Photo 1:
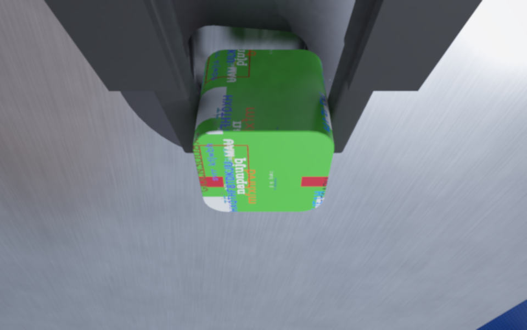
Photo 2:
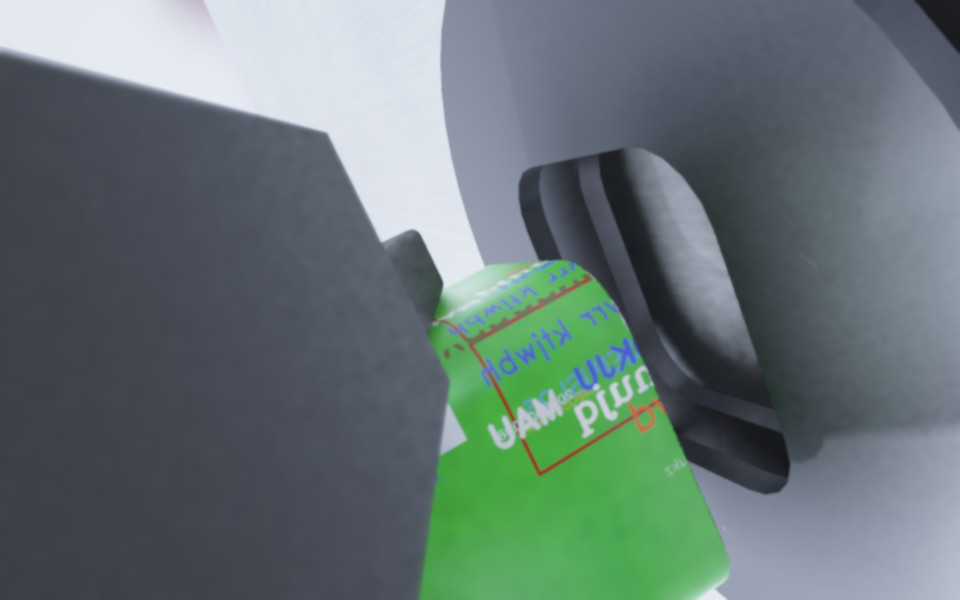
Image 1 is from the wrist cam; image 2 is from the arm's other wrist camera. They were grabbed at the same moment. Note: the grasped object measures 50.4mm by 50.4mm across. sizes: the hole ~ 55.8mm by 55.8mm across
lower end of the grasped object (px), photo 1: (263, 95)
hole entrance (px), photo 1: (246, 80)
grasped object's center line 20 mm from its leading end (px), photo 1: (263, 126)
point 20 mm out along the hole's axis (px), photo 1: (244, 107)
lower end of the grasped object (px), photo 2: (588, 404)
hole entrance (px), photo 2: (632, 317)
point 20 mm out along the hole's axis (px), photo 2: (531, 374)
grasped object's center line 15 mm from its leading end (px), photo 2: (509, 452)
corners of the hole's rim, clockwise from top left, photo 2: (503, 173), (681, 135), (811, 519), (603, 421)
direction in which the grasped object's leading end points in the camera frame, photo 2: [0.85, -0.45, 0.26]
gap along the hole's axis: 14.0 mm
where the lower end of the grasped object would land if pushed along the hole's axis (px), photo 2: (657, 363)
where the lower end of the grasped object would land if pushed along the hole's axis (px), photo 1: (263, 77)

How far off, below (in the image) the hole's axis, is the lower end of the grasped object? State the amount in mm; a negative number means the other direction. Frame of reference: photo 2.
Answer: 8.6

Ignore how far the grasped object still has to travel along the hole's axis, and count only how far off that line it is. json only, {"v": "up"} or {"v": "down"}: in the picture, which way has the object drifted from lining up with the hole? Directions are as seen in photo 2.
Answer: {"v": "down"}

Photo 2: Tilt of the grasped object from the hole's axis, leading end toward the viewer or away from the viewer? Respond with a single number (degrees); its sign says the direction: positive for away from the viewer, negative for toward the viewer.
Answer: -2

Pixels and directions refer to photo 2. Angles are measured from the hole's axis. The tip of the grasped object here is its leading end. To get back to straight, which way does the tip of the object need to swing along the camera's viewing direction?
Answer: Away from the camera

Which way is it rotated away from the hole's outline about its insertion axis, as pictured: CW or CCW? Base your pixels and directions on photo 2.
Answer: CCW

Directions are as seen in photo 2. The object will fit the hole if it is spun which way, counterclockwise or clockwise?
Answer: clockwise
